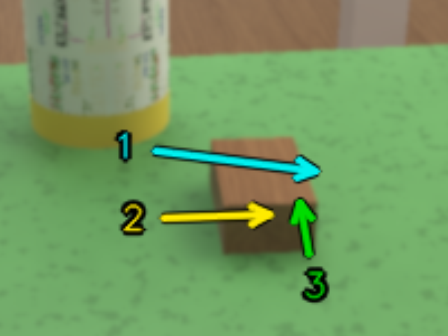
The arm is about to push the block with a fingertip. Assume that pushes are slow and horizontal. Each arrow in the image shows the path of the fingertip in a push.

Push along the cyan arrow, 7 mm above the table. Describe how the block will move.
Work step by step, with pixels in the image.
The push goes from (155, 150) to (315, 171).
In the image, it goes mostly right.
The center of mass is at (259, 192). Projected to the push's height, it's at (259, 198).
The push's line passes above the center of mass.
Pushing right, above the center of mass, turns it clockwise.
Answer: It slides, and turns clockwise by about 50° (seen from above).
